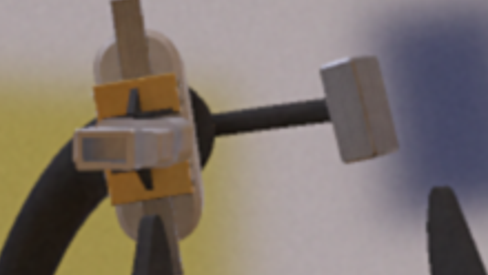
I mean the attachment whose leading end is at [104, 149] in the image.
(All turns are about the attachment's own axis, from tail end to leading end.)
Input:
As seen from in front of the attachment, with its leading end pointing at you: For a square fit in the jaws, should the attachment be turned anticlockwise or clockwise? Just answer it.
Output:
Anticlockwise
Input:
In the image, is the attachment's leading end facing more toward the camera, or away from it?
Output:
Toward
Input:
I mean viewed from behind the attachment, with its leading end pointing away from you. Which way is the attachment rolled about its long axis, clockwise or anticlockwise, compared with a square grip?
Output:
Anticlockwise
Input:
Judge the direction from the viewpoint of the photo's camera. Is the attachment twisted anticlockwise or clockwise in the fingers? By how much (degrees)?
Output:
Clockwise, 9°
